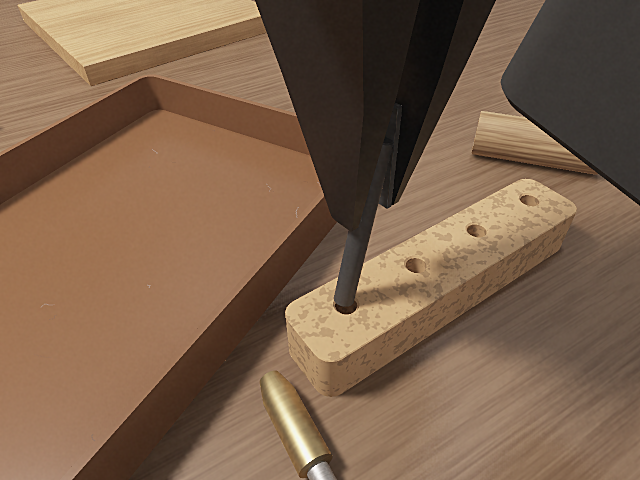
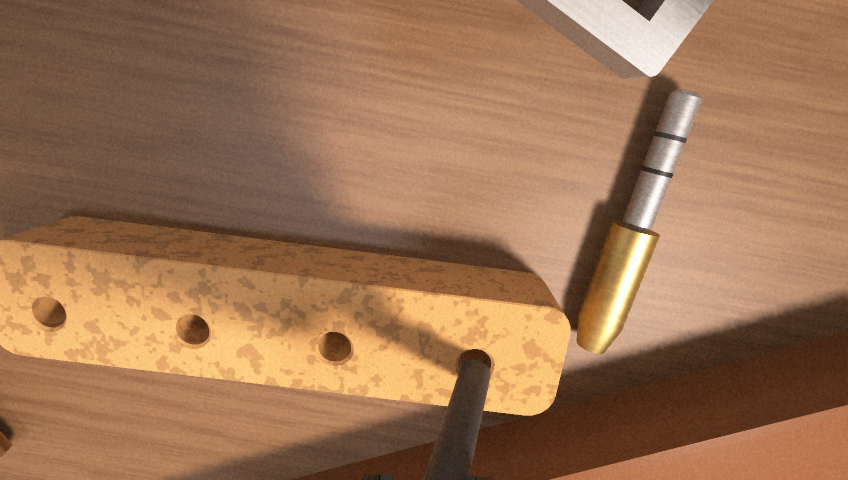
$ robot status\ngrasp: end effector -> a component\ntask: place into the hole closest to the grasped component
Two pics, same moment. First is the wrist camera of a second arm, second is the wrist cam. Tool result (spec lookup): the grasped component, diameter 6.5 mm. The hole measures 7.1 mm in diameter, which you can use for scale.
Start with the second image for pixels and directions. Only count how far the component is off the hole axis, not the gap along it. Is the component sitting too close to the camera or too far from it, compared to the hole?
Too far

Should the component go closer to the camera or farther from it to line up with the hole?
Closer

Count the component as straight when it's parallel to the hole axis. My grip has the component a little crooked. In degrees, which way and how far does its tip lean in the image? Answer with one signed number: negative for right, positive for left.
-14°

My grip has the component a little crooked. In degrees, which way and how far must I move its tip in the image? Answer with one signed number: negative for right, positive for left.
14°

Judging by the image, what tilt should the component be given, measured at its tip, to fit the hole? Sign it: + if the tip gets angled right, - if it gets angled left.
-14°
